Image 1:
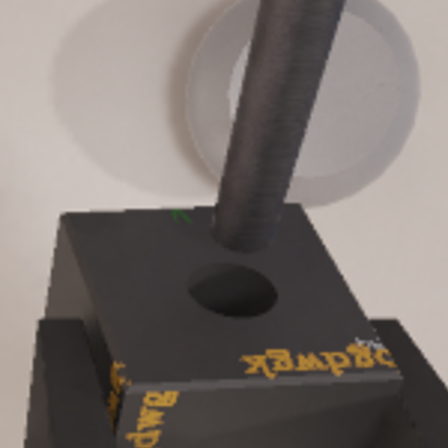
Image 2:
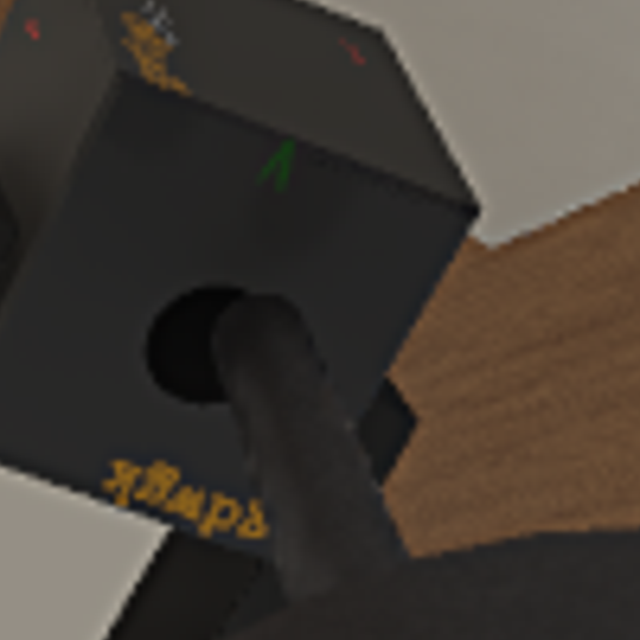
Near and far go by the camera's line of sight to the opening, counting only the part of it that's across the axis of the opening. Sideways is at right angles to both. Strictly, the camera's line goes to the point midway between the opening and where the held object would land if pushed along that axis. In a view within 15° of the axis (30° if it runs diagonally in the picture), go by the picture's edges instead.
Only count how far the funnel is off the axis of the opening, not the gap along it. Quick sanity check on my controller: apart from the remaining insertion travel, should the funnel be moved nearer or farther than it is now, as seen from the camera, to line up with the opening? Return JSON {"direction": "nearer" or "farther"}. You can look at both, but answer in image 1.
{"direction": "nearer"}
